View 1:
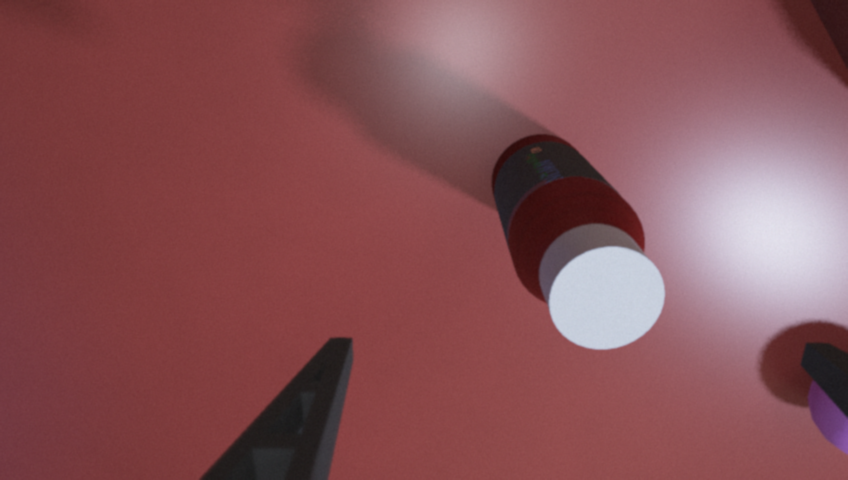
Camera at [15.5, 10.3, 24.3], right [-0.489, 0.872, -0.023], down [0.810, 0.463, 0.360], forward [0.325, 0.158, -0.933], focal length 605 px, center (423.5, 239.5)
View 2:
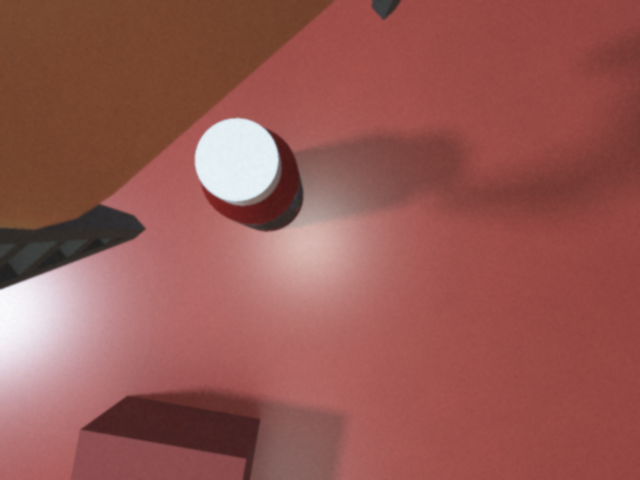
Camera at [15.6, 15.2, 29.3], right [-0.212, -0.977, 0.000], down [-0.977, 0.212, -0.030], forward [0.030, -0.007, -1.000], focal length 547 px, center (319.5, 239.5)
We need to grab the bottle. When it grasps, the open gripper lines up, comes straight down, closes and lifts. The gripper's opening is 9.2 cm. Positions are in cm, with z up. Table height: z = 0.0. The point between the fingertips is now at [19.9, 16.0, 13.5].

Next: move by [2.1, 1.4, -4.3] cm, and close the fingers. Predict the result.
The fingers miss it, and close on air.

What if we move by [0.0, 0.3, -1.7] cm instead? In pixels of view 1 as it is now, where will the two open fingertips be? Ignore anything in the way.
[374, 316] and [772, 320]

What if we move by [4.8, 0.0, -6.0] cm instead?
[311, 361] and [595, 365]
